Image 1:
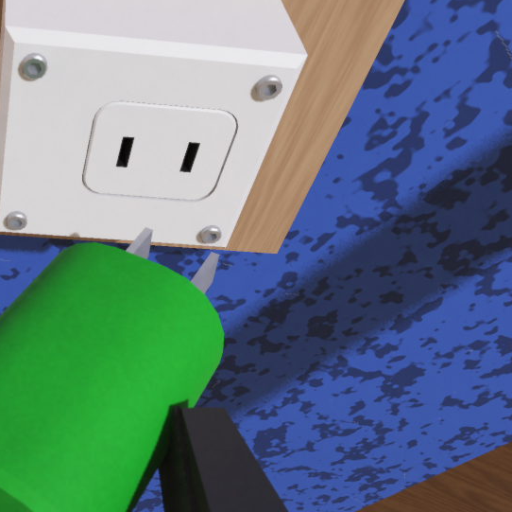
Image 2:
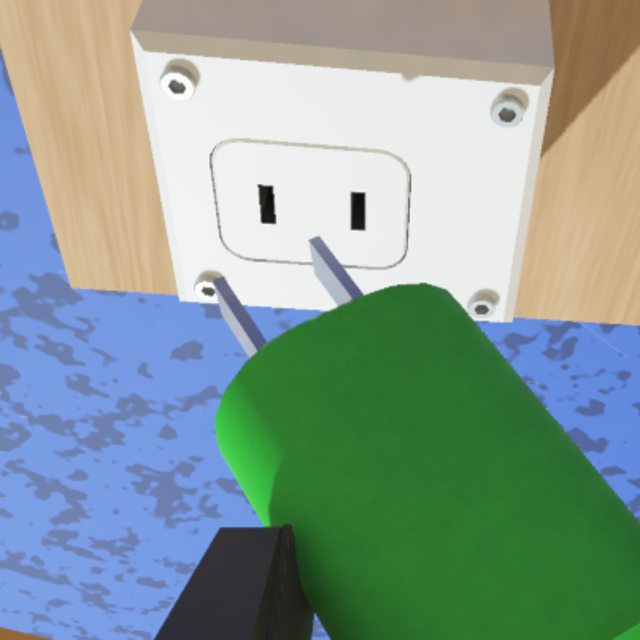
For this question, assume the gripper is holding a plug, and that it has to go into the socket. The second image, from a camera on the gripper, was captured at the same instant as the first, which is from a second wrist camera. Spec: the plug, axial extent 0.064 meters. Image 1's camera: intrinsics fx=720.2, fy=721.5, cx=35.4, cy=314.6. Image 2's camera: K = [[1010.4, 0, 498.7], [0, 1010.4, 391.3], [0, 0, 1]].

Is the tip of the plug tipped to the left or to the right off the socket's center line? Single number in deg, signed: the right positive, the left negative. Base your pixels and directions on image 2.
-32.7

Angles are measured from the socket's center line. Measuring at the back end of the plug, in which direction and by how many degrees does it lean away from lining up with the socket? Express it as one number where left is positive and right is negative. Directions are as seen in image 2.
-32.7°

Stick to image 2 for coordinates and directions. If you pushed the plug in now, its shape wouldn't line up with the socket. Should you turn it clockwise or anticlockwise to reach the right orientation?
Turn it clockwise.

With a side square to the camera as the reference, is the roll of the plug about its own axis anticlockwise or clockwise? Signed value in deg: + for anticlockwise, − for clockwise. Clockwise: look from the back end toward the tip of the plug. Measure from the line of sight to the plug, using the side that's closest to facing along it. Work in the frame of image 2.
-14.8

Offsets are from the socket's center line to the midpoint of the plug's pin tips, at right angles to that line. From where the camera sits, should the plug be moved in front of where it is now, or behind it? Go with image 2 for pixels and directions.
behind

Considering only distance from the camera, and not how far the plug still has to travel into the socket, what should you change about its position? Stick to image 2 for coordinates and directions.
Move it farther from the camera
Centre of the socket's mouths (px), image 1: [157, 154]
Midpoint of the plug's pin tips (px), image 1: [179, 253]
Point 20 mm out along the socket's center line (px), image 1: [171, 225]
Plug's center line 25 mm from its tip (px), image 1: [116, 337]
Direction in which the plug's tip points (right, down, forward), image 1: [0.53, -0.59, 0.62]
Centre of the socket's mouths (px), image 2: [312, 208]
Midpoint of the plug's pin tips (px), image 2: [269, 273]
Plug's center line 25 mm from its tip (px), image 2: [368, 414]
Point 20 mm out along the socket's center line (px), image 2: [296, 308]
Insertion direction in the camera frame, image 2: [-0.01, -0.76, 0.65]
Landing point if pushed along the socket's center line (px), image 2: [289, 171]
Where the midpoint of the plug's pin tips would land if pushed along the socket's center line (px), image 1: [165, 181]
